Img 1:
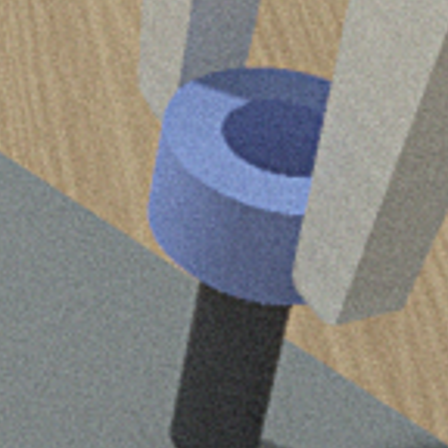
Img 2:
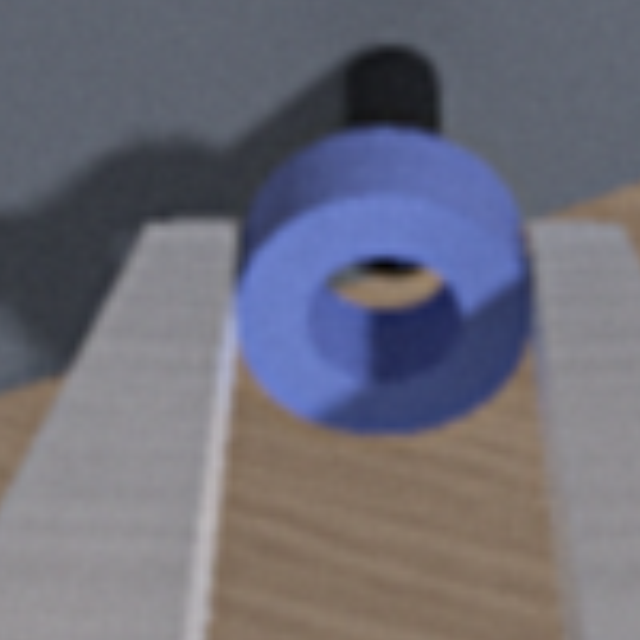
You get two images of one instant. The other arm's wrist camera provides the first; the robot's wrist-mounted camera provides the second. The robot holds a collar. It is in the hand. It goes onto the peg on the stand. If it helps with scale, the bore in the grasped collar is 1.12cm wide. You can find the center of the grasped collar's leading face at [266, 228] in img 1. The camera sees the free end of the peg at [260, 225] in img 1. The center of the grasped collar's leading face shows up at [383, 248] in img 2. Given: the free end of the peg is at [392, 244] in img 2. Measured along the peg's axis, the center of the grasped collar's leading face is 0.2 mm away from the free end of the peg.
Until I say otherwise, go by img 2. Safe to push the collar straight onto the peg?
Yes. It's lined up and straight, so guide it straight on.
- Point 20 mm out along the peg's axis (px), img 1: [300, 39]
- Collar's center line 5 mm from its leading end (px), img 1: [276, 183]
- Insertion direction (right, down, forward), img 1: [-0.08, 0.83, 0.56]
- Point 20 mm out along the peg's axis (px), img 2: [393, 399]
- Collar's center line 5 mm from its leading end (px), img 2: [383, 283]
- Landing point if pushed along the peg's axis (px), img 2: [383, 246]
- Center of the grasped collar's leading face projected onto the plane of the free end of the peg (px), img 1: [266, 229]
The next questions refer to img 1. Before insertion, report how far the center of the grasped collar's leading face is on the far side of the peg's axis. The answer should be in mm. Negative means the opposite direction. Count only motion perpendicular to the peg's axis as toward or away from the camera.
-0.4
